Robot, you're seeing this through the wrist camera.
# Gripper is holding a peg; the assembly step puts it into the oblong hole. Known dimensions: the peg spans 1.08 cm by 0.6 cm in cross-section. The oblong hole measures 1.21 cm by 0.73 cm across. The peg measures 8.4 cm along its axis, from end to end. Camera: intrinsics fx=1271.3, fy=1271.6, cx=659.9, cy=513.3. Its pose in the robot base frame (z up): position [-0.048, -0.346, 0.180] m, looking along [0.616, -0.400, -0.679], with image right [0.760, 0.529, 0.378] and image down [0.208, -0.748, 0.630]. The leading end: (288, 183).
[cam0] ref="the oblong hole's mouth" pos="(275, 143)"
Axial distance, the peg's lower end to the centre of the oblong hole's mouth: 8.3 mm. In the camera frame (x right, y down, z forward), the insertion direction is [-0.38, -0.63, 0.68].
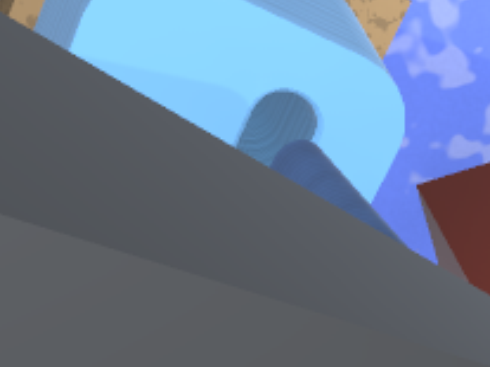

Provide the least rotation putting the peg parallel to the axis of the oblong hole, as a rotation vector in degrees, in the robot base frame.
[0, -19, 0]

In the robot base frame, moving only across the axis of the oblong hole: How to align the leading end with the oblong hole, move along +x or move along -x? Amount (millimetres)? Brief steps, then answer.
Move right ≈ 0.4 mm, along [0.73, 0.69, 0.00]
Move farther from the camera ≈ -0.7 mm, along [0.69, -0.73, 0.00]
x: 0.4 × 0.73 + -0.7 × 0.69 = -0.2 mm
Answer: 0.2 mm -x

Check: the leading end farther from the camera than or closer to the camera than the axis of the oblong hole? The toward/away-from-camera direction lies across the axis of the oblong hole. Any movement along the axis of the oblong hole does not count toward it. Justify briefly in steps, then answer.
Leading end at (288, 183), oblong hole at (275, 143)
Gap along the axis ≈ 8.3 mm
Pushed straight in, it lands at (274, 149)
Its miss has a component of 5.7 px farther from the camera
Scale that way ≈ 8.6 px/mm
Offset = 5.7 / 8.6 = 0.7 mm
Answer: farther

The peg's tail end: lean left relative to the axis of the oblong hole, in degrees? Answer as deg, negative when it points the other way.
-13

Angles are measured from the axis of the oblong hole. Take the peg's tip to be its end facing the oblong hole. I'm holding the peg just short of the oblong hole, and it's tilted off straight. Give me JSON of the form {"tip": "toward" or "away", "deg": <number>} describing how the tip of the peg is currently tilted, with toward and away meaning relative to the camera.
{"tip": "toward", "deg": 13}

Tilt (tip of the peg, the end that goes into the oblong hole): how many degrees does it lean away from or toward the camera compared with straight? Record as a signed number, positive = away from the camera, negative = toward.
-13°

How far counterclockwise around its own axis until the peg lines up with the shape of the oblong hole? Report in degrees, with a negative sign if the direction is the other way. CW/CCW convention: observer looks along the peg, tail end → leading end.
0

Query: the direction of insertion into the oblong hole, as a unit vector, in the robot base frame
[0.00, 0.00, -1.00]
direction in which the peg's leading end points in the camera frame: [-0.60, -0.67, 0.45]
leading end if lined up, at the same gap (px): (289, 177)
